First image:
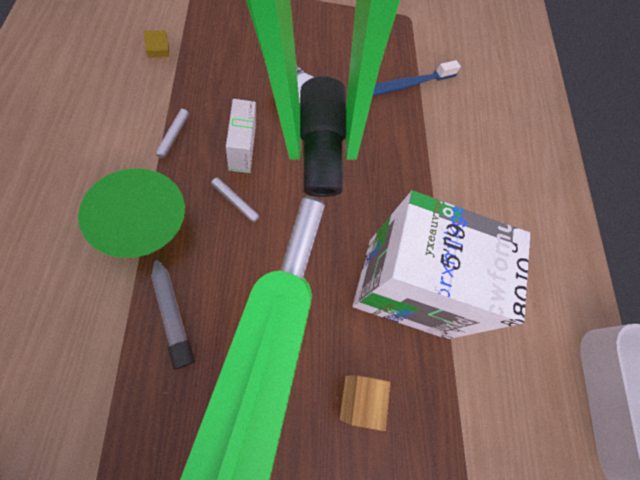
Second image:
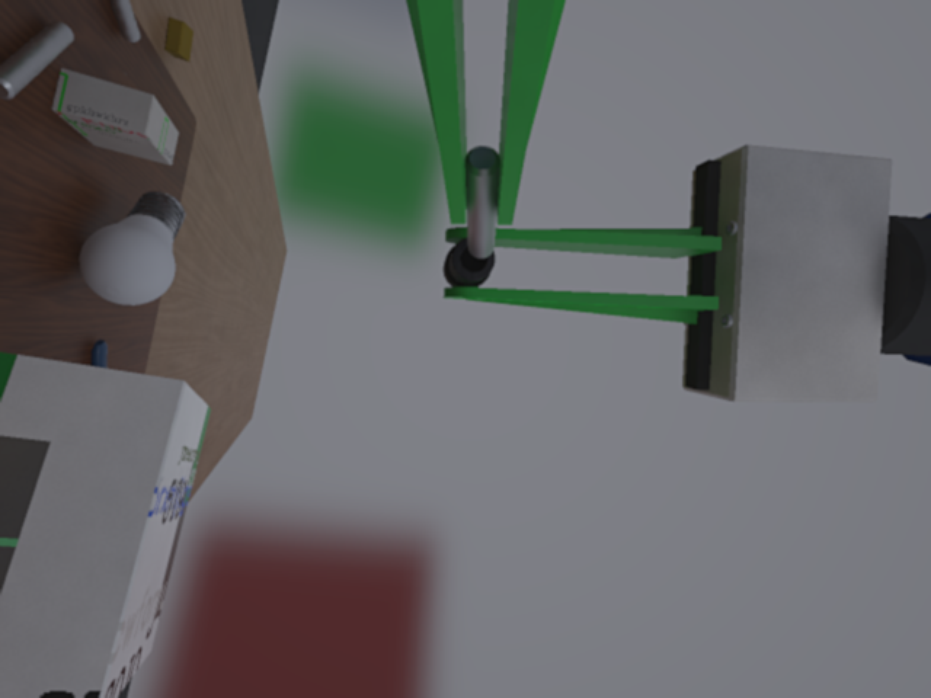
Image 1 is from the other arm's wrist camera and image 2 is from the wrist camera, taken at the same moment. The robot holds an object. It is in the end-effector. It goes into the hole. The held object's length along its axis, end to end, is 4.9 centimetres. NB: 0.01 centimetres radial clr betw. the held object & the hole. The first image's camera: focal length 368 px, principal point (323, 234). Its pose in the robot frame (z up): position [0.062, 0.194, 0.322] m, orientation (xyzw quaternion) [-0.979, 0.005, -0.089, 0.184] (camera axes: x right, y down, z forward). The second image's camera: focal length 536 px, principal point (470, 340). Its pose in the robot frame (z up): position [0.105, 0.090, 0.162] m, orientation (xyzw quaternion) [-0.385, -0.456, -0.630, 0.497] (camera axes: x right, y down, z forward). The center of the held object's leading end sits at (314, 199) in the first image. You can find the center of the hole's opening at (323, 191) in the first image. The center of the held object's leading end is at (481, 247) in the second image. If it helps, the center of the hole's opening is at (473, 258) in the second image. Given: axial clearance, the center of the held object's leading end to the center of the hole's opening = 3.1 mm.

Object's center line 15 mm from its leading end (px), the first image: (301, 240)
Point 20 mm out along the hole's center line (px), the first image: (323, 247)
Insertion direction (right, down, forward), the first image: [0.00, -0.99, 0.17]
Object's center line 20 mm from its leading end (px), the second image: (481, 217)
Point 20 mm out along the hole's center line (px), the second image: (480, 250)
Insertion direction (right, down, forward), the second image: [-0.08, -0.04, 1.00]
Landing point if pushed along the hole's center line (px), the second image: (480, 248)
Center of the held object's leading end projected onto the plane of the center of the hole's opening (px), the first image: (314, 190)

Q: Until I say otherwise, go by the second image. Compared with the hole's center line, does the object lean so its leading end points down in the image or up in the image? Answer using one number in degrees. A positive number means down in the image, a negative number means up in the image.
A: 17

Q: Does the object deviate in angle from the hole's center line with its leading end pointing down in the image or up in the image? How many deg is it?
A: 17° down

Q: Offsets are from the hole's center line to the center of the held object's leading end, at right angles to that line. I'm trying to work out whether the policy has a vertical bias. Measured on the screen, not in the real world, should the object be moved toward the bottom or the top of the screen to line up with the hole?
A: Bottom

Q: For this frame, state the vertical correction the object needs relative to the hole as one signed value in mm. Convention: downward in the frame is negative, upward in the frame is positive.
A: -3.0 mm
